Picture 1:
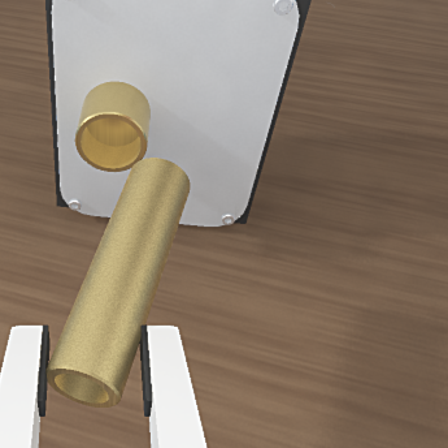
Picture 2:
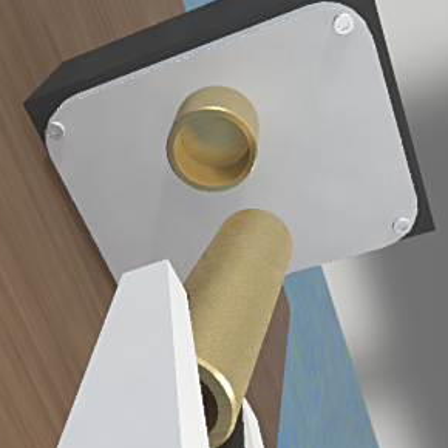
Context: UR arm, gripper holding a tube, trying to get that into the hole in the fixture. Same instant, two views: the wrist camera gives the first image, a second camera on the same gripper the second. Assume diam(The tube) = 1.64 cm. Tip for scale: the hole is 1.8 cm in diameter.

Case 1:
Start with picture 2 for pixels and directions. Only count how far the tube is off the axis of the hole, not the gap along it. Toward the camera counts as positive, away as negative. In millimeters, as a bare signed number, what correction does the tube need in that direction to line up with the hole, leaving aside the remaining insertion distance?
11
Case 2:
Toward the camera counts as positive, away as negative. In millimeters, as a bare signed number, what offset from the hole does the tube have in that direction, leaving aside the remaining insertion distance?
-11
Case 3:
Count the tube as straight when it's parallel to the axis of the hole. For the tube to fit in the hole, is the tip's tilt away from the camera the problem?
Yes
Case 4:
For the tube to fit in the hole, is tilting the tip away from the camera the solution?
No
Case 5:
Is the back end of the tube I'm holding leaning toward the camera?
Yes.
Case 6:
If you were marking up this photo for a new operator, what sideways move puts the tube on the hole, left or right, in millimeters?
Left, 12 mm
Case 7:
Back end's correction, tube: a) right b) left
a
